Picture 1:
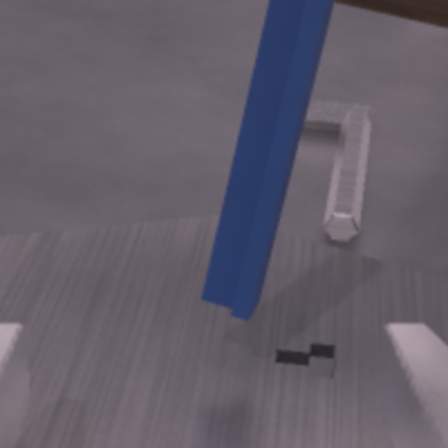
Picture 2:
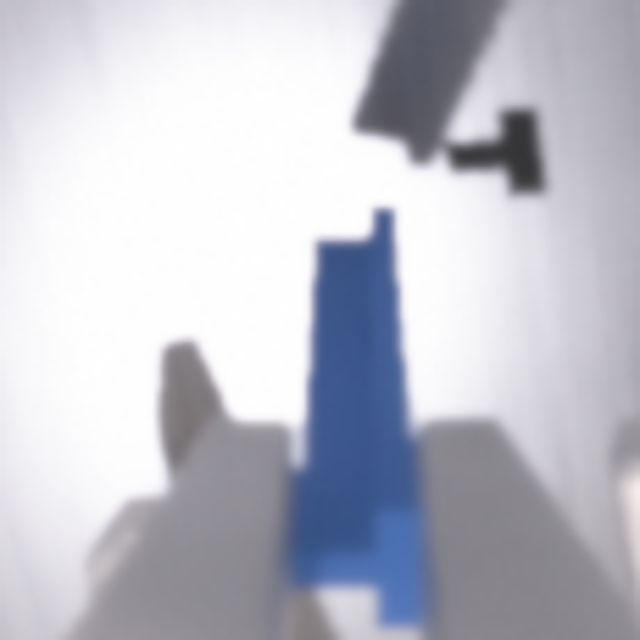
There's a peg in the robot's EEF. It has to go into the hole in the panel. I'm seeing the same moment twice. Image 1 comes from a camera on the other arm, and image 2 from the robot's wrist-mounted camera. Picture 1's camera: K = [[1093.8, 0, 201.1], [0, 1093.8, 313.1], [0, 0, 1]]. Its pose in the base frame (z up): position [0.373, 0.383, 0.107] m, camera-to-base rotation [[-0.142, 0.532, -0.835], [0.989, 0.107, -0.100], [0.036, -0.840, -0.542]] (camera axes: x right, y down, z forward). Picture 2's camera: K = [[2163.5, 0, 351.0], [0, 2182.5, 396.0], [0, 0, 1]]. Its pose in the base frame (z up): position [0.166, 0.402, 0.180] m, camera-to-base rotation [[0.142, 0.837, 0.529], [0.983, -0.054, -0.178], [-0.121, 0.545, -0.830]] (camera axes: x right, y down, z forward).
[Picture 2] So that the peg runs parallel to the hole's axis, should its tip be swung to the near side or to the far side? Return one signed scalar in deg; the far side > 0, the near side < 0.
-13
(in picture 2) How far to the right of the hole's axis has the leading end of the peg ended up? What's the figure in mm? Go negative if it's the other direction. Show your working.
Tip at [354, 246], hole at [493, 154]
Gap along the axis ≈ 9.3 mm
Pushed straight in, it lands at [367, 192]
Its miss has a component of 116.7 px left
Scale that way ≈ 11.9 px/mm
Offset = 116.7 / 11.9 = 9.8 mm
Answer: -9.8
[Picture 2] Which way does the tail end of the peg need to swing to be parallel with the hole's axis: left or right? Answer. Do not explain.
left
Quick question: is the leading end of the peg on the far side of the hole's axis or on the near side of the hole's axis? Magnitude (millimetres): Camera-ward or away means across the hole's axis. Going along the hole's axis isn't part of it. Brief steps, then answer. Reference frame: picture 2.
Picture 2: tip at [354, 246], hole at [493, 154]
Picture 1: tip at [228, 304], hole at [305, 358]
Let g be the gap along the axis, d the offset away from picture 2's camera, and s the offset to the right in picture 2
s ≈ -9.8 mm
In picture 2 it looks 8.8 mm out along the axis: 0.45 g + 0.89 d + 0.05 s = 8.8
In picture 1 it looks 6.1 mm out along the axis: 0.82 g - 0.54 d - 0.17 s = 6.1
Solving: g = 9.2 mm, d = 5.8 mm
Answer: far side, 5.8 mm
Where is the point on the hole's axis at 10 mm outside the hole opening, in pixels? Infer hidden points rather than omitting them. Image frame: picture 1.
[311, 298]
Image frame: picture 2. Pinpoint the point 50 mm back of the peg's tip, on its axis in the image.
[355, 499]
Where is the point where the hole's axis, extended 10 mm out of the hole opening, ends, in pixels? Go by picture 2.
[485, 212]
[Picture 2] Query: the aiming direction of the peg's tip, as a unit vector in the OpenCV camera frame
[0.00, -0.36, 0.93]
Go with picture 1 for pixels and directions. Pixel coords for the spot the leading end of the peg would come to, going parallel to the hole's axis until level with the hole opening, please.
[224, 360]
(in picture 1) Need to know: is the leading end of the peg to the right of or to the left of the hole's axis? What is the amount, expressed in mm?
left, 11.2 mm
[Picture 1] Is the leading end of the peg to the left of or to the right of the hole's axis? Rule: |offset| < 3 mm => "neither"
left
